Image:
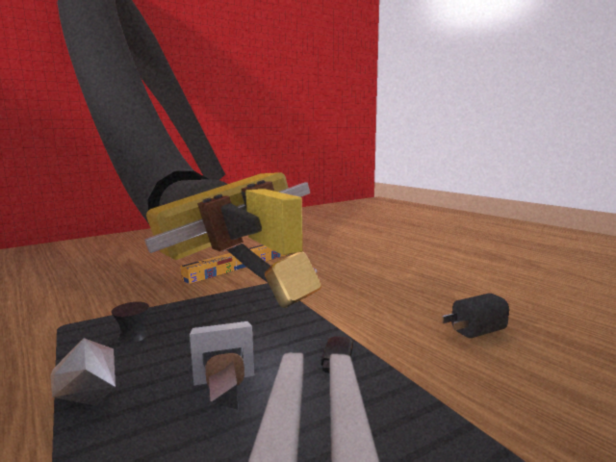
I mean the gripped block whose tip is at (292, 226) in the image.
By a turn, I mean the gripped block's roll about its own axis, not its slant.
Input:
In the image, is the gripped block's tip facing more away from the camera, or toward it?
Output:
toward
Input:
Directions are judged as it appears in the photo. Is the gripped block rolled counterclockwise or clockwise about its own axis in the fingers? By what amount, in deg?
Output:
clockwise, 12°
